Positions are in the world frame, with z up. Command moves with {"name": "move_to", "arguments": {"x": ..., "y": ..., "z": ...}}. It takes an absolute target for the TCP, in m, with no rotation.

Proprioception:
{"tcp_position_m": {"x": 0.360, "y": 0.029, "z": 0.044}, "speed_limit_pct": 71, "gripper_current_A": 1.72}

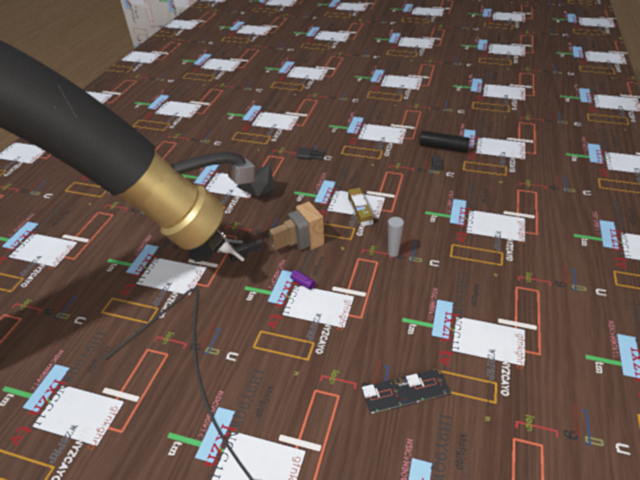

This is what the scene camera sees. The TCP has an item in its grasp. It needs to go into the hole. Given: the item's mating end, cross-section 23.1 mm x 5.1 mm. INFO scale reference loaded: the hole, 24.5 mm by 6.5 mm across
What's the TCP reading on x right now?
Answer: 0.360
